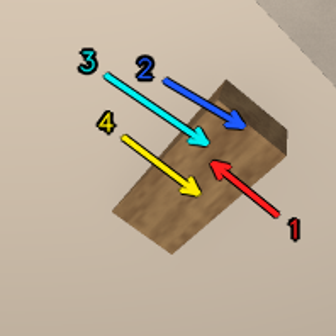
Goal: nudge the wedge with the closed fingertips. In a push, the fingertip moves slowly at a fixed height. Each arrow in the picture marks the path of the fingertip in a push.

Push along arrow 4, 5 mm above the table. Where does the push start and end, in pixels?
From (124, 137) to (197, 192)

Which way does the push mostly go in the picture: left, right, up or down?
right

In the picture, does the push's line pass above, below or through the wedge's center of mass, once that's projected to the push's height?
Below it

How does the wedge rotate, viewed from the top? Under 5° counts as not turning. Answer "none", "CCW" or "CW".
CCW
